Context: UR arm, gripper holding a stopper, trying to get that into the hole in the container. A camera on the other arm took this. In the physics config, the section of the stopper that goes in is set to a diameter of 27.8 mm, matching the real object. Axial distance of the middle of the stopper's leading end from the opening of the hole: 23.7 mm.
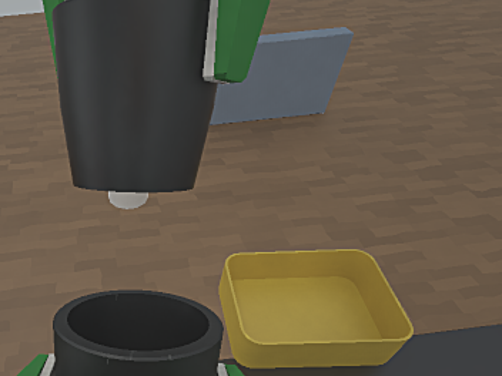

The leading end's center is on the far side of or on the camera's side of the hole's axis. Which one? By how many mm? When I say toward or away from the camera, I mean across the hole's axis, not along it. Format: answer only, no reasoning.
far side, 11.1 mm
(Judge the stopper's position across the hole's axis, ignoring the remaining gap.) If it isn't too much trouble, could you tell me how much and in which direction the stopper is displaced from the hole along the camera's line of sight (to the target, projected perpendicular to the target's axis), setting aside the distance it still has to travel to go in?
11.1 mm away from the camera
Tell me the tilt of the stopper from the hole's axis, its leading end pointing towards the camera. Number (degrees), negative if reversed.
0.0
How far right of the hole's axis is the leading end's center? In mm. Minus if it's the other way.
-2.1
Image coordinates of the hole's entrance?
(137, 317)
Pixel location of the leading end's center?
(133, 185)
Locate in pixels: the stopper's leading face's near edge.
(132, 192)
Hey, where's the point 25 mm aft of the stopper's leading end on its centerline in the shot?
(139, 29)
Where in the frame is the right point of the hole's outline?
(208, 320)
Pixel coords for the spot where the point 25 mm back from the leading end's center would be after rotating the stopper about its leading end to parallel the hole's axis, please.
(139, 29)
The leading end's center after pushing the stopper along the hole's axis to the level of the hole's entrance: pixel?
(128, 297)
